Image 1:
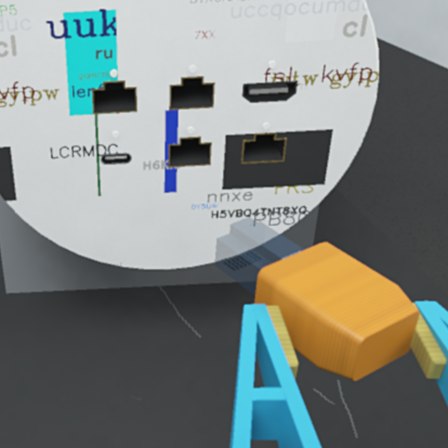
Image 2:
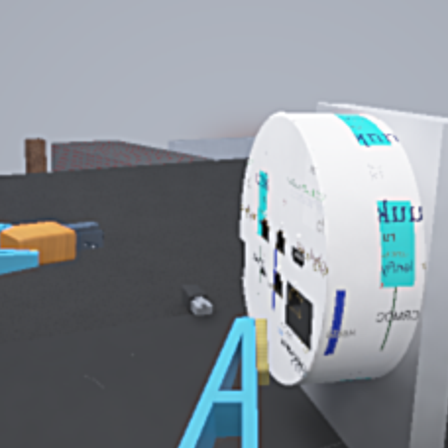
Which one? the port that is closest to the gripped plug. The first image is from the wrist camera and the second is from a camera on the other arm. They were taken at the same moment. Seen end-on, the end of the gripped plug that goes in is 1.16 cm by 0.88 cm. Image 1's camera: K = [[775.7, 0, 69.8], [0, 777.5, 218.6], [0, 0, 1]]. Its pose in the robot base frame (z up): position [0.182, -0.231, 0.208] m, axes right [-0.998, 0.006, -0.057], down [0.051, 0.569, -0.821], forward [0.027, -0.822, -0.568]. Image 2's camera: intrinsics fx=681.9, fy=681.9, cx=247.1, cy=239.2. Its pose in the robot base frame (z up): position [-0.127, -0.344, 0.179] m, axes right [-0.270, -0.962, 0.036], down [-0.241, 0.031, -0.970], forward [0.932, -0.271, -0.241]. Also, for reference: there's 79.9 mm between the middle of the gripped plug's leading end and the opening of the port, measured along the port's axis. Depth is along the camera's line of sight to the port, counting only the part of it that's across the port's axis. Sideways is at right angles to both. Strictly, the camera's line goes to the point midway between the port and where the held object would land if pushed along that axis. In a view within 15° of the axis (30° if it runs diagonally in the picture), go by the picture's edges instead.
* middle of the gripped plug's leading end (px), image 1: (236, 242)
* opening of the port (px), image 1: (191, 96)
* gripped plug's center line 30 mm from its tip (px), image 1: (349, 320)
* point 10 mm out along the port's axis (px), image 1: (196, 111)
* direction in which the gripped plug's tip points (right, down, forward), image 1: [-0.51, -0.44, 0.74]
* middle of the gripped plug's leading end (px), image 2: (95, 235)
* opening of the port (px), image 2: (280, 243)
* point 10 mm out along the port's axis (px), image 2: (258, 244)
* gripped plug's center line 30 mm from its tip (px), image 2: (28, 245)
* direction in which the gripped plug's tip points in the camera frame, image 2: [0.69, -0.12, 0.71]
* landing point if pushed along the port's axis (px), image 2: (279, 230)
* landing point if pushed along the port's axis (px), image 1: (186, 79)
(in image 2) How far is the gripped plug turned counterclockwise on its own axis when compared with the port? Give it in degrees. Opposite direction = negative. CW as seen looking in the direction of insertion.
-2
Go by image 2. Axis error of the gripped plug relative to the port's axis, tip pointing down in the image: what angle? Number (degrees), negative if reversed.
-6
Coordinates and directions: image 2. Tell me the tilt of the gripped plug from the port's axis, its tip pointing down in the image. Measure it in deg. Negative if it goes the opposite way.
-6
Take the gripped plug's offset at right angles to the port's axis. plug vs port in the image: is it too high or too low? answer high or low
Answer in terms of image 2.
high
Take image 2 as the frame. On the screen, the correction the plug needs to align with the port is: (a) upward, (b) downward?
(b) downward
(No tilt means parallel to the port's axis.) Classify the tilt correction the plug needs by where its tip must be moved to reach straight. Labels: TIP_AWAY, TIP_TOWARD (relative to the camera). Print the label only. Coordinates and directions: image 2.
TIP_TOWARD
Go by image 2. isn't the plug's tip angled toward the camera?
no
